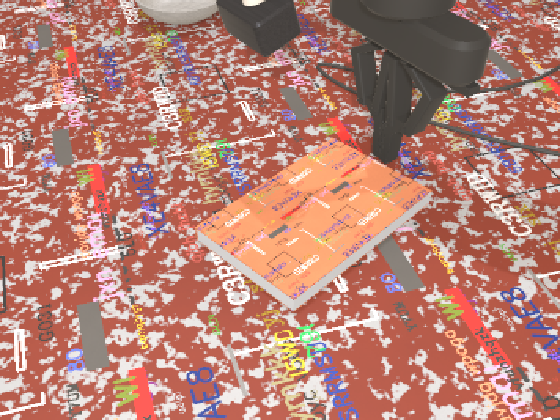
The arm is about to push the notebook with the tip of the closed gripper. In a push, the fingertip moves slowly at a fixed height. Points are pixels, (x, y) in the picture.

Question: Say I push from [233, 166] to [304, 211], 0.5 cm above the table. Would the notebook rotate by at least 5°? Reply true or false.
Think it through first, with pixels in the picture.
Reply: In the picture, it goes mostly right.
The center of mass is at [315, 214].
The push's line passes through the center of mass.
Pushing right, through the center of mass, slides it with almost no turn.
Answer: false
